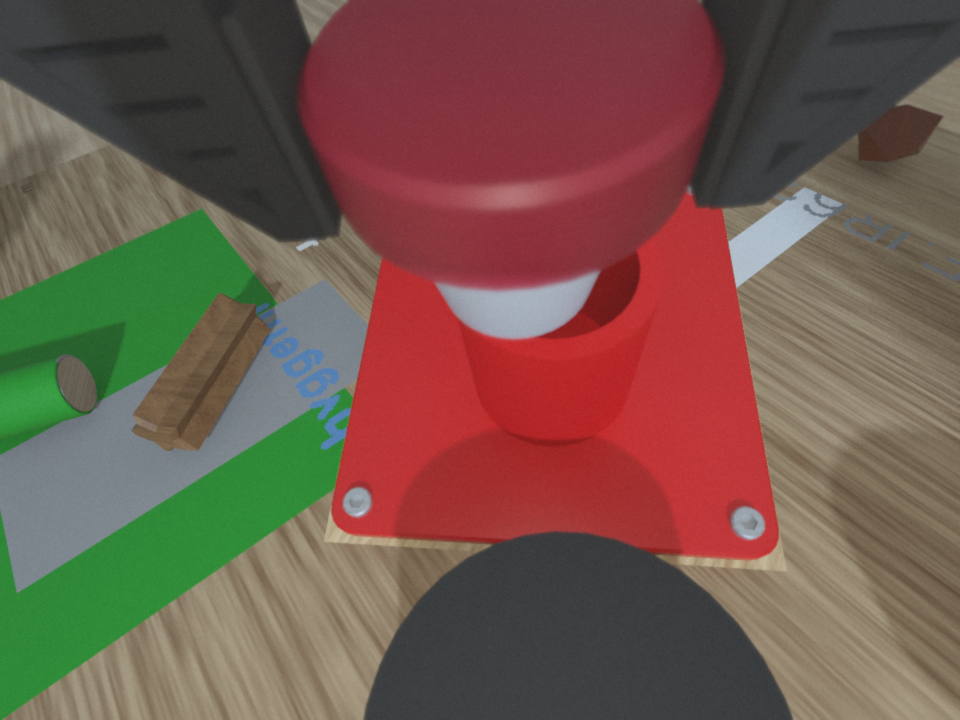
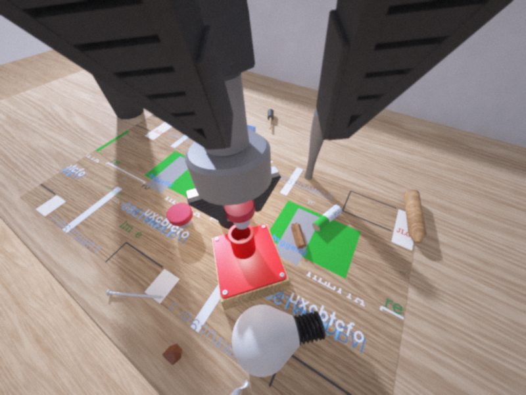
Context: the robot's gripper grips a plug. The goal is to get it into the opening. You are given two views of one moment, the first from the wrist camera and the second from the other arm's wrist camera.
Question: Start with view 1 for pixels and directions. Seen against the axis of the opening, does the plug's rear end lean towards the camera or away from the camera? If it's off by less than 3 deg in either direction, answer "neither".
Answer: neither
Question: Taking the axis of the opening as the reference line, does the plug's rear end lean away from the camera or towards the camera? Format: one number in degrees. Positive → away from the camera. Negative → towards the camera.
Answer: +1
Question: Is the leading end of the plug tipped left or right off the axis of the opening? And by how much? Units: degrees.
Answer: 1 deg left
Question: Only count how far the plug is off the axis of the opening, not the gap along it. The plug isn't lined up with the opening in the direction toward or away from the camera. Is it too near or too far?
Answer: Too near
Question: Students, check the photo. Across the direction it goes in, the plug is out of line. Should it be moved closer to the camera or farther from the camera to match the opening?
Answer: Farther
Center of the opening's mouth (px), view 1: x=553, y=266
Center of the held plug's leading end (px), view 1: x=516, y=274
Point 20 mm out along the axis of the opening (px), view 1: x=556, y=157
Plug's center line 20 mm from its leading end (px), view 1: x=508, y=145
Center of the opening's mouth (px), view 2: x=240, y=232
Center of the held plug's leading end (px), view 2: x=242, y=222
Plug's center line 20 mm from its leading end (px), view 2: x=240, y=211
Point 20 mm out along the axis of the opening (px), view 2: x=238, y=221
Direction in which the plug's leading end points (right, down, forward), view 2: [0.06, 0.73, 0.68]
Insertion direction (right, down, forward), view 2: [0.06, 0.74, 0.67]
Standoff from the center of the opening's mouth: 8.1 mm
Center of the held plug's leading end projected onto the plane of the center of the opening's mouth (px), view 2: x=243, y=227
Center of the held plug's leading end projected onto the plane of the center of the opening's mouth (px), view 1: x=518, y=309
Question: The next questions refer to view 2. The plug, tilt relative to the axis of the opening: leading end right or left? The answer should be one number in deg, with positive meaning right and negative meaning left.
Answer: 0
